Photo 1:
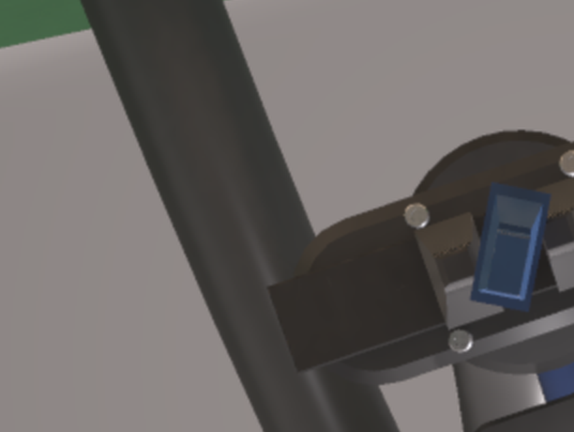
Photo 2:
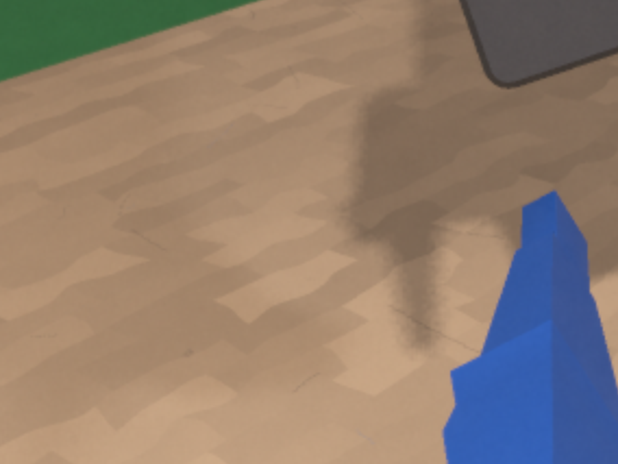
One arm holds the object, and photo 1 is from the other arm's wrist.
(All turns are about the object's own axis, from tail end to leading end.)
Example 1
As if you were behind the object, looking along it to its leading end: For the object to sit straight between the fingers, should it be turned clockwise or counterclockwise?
clockwise
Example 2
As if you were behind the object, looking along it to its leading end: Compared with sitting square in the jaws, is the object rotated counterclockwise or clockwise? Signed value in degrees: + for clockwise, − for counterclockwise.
-30
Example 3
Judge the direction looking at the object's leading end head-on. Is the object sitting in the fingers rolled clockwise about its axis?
yes
